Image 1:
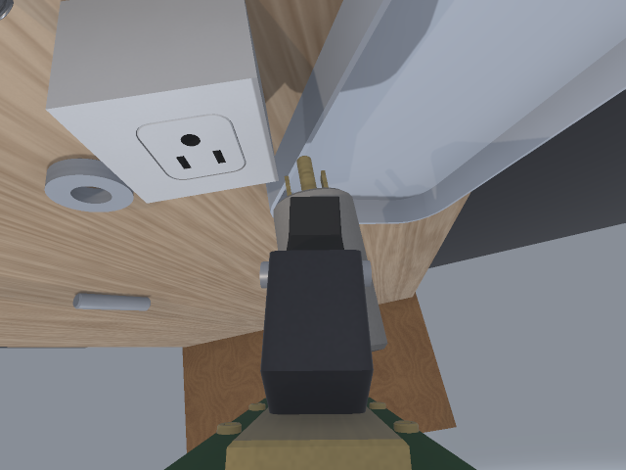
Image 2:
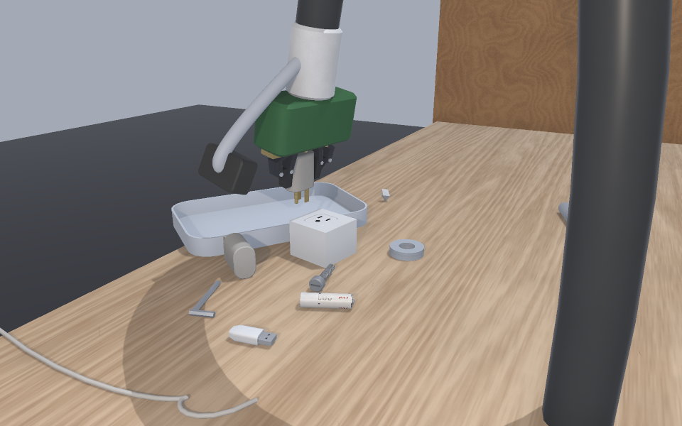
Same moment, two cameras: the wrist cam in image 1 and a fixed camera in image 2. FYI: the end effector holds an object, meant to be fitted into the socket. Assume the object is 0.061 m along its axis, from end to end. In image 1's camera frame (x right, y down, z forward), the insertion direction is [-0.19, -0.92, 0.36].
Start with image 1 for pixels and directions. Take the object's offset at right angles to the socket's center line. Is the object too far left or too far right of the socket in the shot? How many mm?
Right, 35.1 mm

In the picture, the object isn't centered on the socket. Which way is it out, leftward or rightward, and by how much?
Rightward, 35.1 mm

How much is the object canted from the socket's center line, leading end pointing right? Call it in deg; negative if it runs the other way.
+1.3

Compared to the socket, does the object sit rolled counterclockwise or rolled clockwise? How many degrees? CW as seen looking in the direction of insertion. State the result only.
0.0°

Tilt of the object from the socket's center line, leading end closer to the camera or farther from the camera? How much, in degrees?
0.5° farther
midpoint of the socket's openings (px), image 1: (196, 151)
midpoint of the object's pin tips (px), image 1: (304, 169)
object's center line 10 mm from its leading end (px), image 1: (309, 194)
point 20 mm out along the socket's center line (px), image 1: (200, 202)
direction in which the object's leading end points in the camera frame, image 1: [-0.17, -0.91, 0.37]
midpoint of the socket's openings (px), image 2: (321, 219)
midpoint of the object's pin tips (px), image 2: (299, 201)
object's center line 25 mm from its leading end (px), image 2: (299, 182)
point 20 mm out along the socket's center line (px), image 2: (320, 203)
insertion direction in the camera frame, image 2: [0.00, 0.94, 0.35]
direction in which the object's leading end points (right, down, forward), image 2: [-0.01, 0.93, 0.37]
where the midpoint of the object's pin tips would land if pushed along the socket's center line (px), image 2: (300, 212)
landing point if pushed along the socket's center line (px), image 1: (297, 137)

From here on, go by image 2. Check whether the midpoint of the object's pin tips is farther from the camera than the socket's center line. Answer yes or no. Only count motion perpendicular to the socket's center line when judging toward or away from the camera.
yes

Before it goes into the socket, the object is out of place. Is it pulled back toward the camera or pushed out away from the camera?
Pushed out
